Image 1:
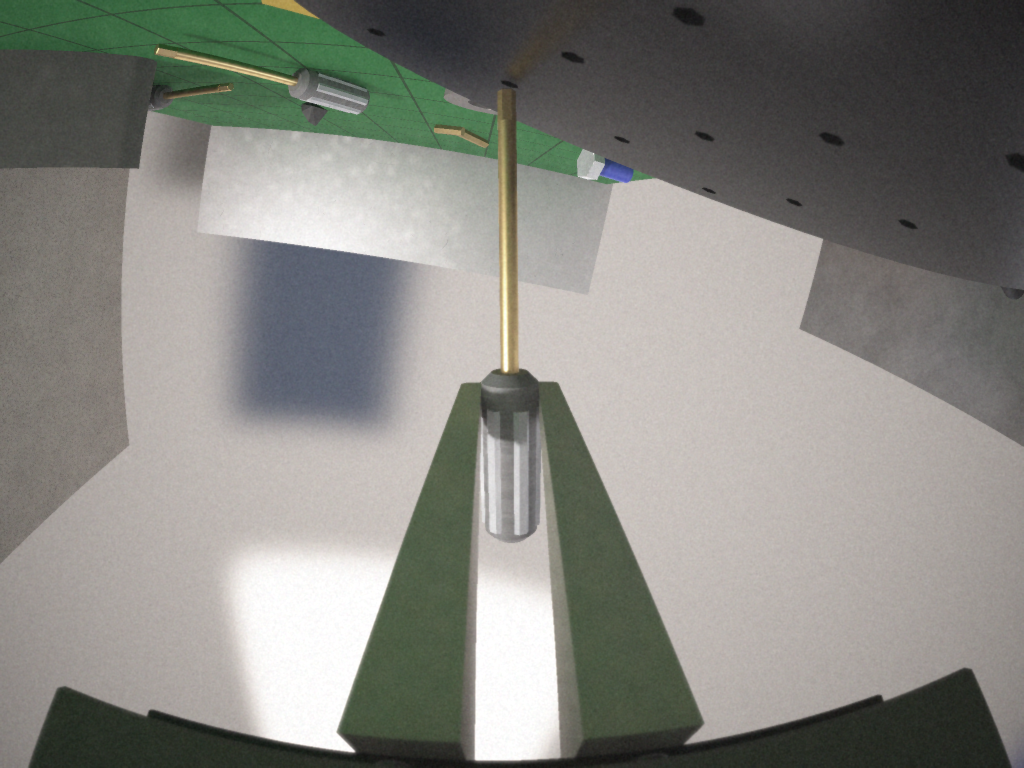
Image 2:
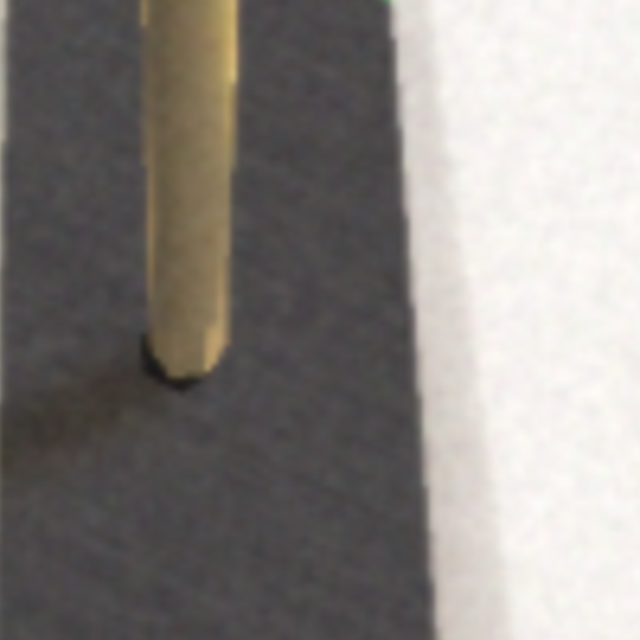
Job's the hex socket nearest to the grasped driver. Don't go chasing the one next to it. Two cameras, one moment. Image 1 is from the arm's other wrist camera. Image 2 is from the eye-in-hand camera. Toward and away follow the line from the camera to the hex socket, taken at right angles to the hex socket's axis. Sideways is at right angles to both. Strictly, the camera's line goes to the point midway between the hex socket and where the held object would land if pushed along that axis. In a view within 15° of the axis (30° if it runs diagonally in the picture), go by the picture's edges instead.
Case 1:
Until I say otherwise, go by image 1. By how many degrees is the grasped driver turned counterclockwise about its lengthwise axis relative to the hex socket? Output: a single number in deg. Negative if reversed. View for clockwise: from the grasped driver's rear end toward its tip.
21

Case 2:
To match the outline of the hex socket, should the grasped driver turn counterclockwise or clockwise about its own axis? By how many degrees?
clockwise, 21°

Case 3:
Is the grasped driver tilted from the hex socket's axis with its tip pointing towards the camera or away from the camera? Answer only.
away

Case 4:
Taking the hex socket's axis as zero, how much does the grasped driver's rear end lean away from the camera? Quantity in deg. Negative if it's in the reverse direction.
-4

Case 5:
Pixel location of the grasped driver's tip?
(506, 90)

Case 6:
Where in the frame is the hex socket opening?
(509, 84)

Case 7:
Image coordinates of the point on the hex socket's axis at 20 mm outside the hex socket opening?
(486, 144)

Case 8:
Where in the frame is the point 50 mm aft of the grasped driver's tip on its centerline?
(508, 255)

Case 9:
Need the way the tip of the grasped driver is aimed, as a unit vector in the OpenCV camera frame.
[-0.01, -0.97, -0.23]

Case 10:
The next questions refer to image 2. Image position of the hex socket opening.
(175, 354)

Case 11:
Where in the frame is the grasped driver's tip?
(187, 346)

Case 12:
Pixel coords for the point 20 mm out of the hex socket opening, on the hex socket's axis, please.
(279, 248)

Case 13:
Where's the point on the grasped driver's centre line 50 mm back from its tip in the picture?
(189, 50)

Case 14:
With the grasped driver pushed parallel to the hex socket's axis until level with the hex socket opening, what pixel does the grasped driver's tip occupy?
(176, 358)

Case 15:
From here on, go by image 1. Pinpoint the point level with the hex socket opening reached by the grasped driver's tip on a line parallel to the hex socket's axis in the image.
(509, 84)

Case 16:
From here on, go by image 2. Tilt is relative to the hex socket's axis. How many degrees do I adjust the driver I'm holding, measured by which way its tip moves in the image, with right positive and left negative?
-14°

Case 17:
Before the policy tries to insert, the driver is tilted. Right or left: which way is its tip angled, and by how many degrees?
Right, 14 degrees

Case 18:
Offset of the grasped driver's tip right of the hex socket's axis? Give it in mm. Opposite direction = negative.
0

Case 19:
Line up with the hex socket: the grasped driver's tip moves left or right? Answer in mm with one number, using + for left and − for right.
0
